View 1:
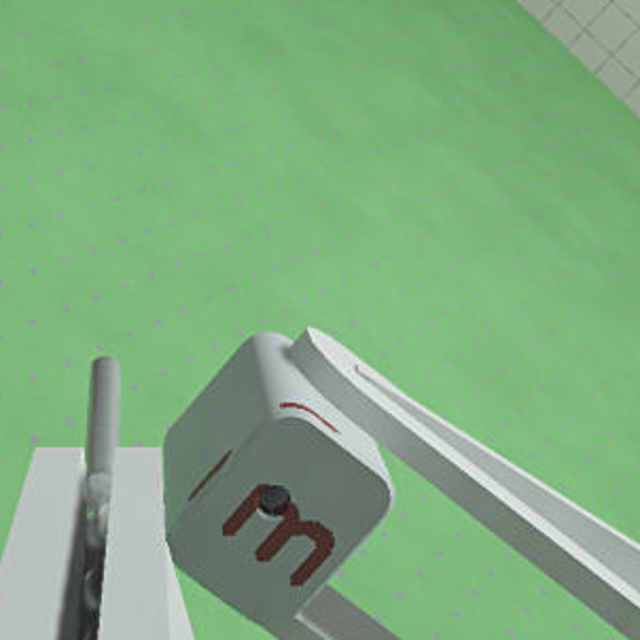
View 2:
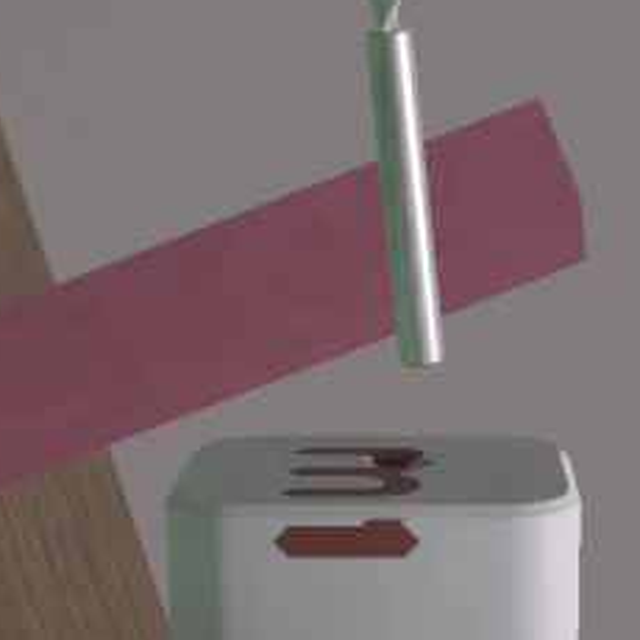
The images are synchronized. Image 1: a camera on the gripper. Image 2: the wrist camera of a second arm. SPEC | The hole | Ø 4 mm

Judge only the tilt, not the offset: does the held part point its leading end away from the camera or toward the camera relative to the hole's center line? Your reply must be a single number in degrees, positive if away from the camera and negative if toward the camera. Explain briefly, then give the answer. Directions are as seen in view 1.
If it were straight, the held part would be seen about 19° from end-on
It's seen about 26° from end-on
Its back end leans 26 - 19 = 7° away from the camera, so its leading end points toward the camera
So: -7

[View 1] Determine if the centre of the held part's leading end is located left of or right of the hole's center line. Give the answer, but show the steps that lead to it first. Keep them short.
Leading end at (105, 368), hole at (274, 502)
Gap along the axis ≈ 1.5 mm
Pushed straight in, it lands at (105, 364)
Its miss has a component of 156.7 px left
Scale that way ≈ 8.56 px/mm
Offset = 156.7 / 8.56 = 18.3 mm
So: left

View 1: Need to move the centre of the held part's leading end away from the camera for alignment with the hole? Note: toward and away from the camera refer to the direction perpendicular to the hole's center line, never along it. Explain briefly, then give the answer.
View 1: leading end at (105, 368), hole at (274, 502)
View 2: leading end at (422, 362), hole at (401, 459)
Let g be the gap along the axis, d the offset away from view 1's camera, and s the offset to the right in view 1
s ≈ -18.3 mm
In view 1 it looks -18.7 mm out along the axis: 0.42 g + 0.9 d + 0.12 s = -18.7
In view 2 it looks 7.6 mm out along the axis: 0.97 g - 0.16 d - 0.17 s = 7.6
Solving: g = 1.5 mm, d = -19.0 mm
So: yes
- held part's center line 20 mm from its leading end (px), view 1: (101, 456)
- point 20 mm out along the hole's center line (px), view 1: (292, 581)
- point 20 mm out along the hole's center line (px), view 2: (399, 145)
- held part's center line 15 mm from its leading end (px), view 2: (402, 173)
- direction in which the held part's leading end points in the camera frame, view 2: [0.10, 0.95, 0.31]
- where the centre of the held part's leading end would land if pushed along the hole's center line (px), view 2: (422, 381)
